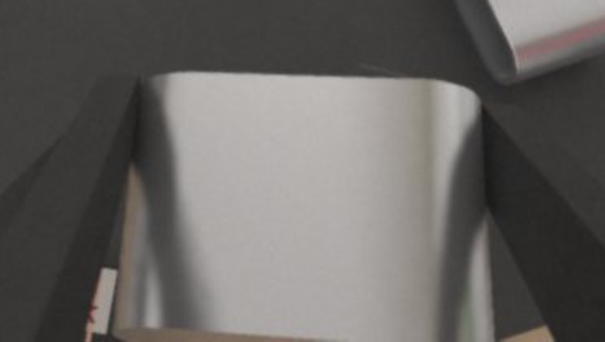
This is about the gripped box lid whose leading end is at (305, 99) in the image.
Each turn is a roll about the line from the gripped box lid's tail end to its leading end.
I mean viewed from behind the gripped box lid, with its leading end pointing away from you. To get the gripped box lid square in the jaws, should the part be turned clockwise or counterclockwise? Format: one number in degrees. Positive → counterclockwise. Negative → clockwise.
-7
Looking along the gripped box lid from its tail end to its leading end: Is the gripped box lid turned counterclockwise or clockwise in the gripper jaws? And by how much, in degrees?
counterclockwise, 7°
